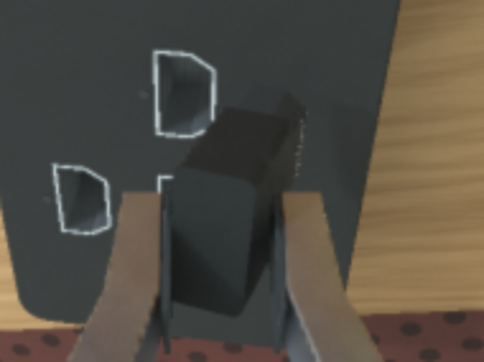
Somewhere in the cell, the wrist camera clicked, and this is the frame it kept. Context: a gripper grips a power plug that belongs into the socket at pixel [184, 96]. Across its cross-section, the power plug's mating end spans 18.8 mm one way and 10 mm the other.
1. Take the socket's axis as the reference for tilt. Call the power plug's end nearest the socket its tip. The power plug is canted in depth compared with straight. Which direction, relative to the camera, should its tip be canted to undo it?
Toward the camera
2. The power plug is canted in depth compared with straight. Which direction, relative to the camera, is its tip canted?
Away from the camera
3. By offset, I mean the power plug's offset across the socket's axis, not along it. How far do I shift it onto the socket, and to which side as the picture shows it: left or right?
18.6 mm to the left
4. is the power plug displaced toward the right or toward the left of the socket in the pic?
toward the right
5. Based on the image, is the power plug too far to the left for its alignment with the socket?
No
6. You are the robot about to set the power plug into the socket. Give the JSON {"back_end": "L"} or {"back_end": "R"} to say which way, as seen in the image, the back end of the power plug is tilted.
{"back_end": "L"}
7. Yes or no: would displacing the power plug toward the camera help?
No
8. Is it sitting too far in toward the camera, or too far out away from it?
Too far in toward the camera
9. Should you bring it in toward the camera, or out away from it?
Out away from it
